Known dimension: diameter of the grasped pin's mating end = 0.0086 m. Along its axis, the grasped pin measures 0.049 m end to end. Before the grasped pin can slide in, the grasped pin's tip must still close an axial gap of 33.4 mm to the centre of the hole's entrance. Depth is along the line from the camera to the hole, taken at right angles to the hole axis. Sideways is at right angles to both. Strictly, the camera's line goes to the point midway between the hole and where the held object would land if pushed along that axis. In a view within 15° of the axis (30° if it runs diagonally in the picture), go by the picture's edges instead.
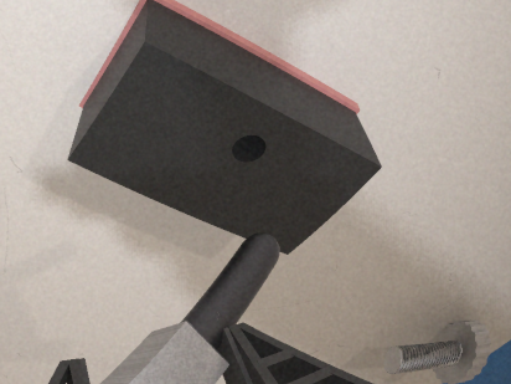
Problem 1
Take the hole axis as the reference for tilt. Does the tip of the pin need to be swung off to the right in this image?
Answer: No.

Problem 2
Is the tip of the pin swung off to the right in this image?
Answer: Yes.

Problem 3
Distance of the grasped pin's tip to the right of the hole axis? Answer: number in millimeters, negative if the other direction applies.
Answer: 1.1

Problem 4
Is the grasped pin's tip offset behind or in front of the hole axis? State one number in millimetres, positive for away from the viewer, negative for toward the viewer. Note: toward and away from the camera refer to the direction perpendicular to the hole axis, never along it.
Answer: -2.5

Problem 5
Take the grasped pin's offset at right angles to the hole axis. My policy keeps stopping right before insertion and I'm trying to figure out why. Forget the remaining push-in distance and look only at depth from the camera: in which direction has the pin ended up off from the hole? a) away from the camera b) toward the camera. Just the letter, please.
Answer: b

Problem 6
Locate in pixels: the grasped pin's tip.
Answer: (267, 240)

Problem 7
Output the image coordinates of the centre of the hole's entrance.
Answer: (249, 148)

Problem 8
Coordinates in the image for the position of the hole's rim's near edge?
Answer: (246, 135)

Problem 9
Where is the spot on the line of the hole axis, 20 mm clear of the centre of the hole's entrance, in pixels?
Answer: (257, 203)

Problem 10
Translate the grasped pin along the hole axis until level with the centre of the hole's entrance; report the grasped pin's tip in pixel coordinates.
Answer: (251, 141)
